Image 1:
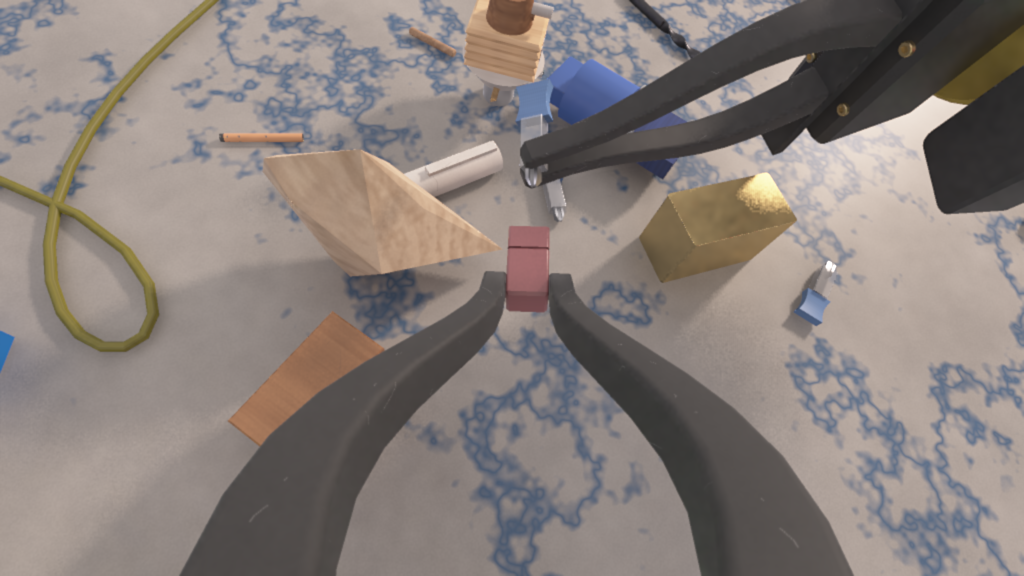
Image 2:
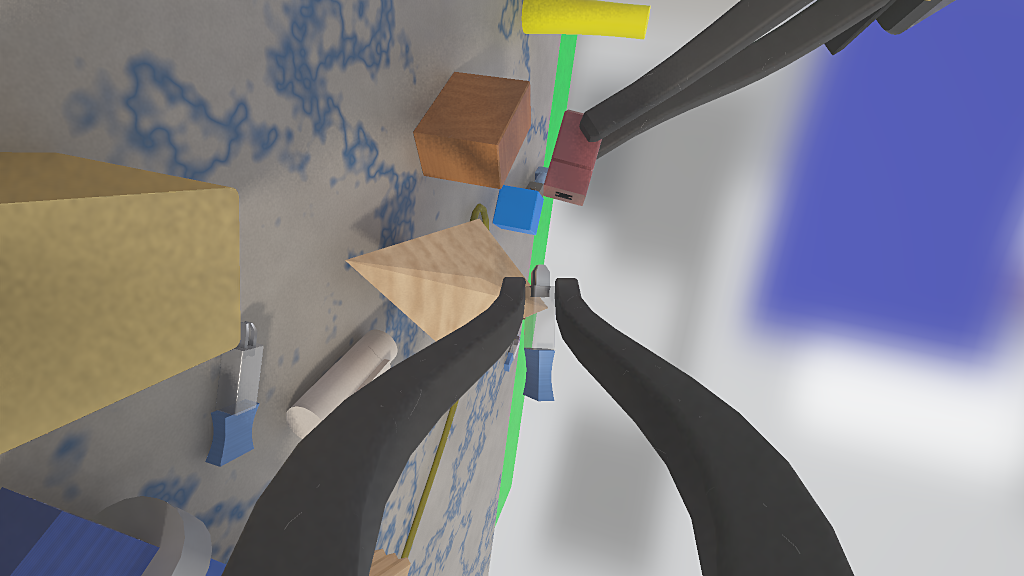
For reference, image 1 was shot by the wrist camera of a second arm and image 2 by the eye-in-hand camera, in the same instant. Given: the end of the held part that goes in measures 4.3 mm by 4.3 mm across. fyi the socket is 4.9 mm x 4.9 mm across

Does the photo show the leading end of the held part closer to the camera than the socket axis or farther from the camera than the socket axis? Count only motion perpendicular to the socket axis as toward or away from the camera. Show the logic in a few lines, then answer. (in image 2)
Image 2: tip at (540, 264), socket at (563, 195)
Image 1: tip at (533, 185), socket at (528, 237)
Let g be the gap along the axis, d the offset away from image 2's camera, and s the offset to the right in image 2
s ≈ -1.0 mm
In image 2 it looks 21.2 mm out along the axis: 0.97 g + 0.26 d = 21.2
In image 1 it looks 1.0 mm across the axis (right is positive): -1.0 d - 0.03 s = 1.0
Solving: g = 22.1 mm, d = -1.0 mm
Answer: closer
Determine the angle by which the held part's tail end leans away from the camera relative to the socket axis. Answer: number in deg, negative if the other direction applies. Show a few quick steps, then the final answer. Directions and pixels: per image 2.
If it were straight, the held part would be seen about 83° from end-on
It's seen about 84° from end-on
Its tail end leans 84 - 83 = 1° farther from the camera, so its tip points closer to the camera
Answer: 1
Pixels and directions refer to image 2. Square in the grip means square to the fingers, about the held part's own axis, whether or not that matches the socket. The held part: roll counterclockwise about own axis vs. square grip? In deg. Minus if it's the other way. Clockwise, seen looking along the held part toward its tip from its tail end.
-22
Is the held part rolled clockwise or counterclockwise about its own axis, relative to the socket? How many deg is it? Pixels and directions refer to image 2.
clockwise, 22°
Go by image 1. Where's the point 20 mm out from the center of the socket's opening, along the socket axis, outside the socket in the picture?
(530, 189)
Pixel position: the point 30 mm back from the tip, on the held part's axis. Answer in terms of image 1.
(534, 109)
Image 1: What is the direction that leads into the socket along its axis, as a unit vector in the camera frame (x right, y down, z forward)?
[-0.04, 0.88, -0.48]
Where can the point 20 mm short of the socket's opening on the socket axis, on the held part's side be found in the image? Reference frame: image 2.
(545, 259)
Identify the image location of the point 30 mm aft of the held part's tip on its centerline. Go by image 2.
(538, 366)
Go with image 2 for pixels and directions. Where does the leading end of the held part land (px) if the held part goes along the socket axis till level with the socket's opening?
(560, 194)
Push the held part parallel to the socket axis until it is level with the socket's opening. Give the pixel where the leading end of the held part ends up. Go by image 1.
(531, 239)
